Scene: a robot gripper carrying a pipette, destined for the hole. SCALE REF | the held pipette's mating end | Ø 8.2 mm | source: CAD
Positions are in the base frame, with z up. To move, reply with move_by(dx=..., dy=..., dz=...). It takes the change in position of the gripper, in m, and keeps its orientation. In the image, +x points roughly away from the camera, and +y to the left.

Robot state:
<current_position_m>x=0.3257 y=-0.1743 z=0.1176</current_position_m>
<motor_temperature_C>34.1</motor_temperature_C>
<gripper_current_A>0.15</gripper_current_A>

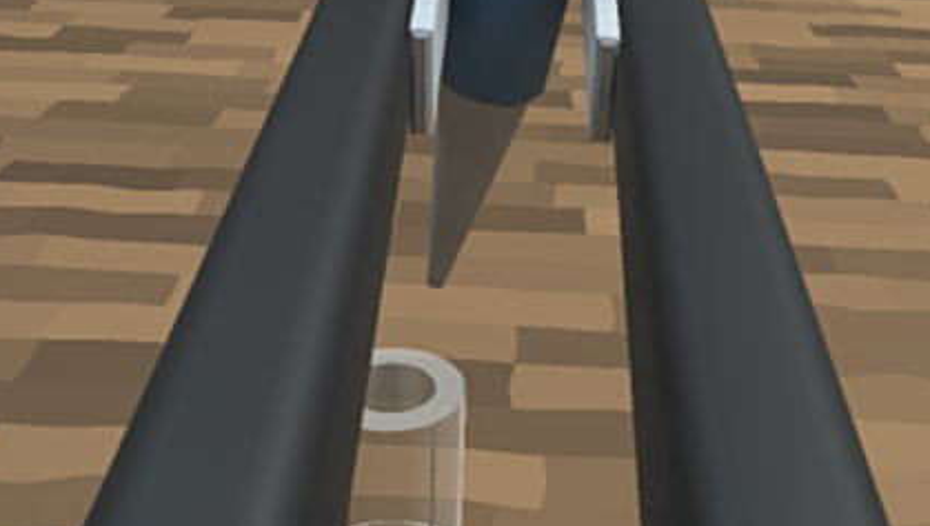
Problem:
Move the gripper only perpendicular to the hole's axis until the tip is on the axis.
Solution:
move_by(dx=0.0060, dy=0.0038, dz=0.0000)
